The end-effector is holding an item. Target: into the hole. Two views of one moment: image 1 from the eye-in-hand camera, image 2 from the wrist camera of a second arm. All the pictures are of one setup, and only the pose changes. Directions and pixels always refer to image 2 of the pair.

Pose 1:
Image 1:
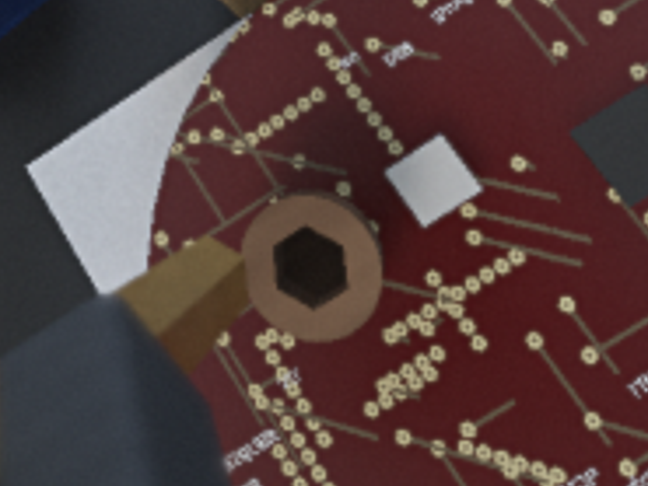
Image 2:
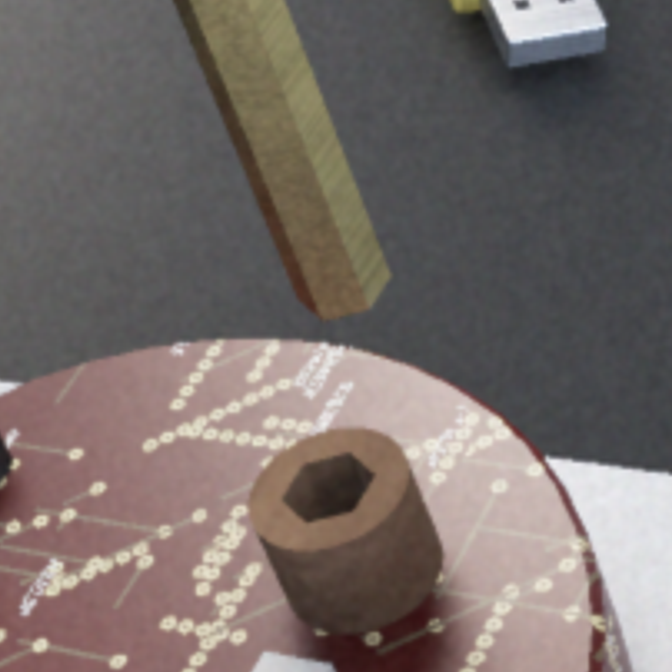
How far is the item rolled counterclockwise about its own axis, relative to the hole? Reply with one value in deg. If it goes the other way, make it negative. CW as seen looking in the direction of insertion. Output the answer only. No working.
-0.5
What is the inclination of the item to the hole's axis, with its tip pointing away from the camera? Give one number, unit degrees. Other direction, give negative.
0.0

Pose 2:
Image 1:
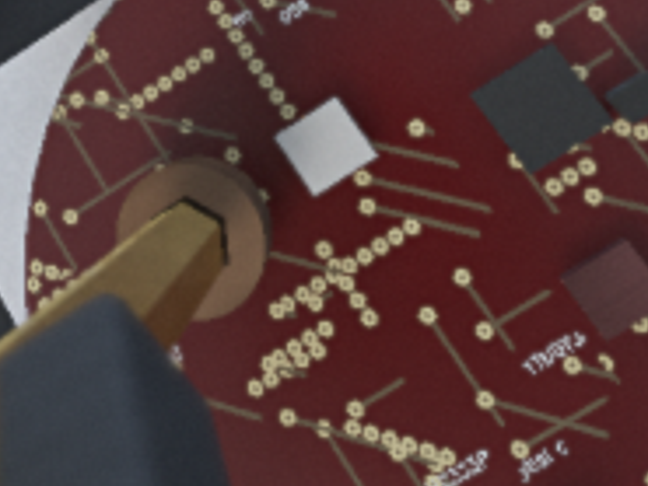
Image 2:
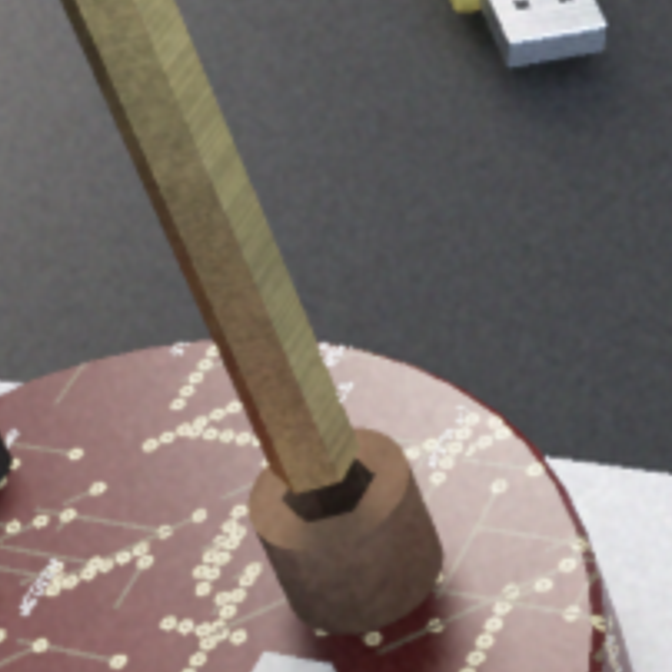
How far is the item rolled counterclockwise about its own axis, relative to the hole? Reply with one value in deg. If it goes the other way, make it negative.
0.0
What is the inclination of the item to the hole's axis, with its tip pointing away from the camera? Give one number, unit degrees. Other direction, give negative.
0.0

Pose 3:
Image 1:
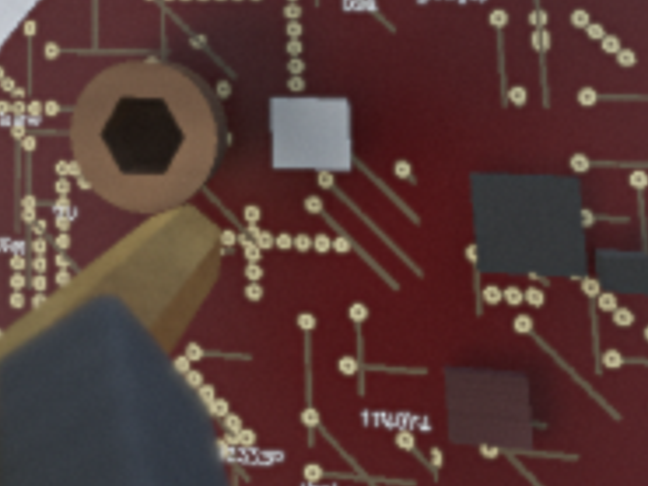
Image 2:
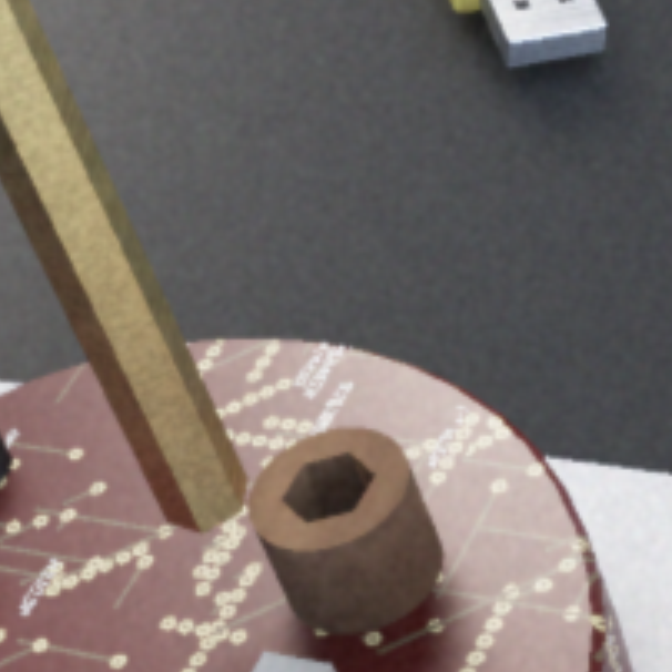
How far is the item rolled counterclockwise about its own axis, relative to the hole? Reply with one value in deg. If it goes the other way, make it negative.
+22.3
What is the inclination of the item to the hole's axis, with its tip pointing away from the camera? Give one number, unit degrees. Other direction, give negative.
0.0
